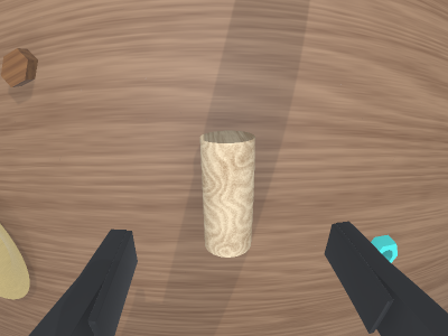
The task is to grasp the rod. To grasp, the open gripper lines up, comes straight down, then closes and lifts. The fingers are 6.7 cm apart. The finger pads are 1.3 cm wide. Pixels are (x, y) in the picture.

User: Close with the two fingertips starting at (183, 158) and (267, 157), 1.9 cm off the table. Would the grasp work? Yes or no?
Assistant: Yes
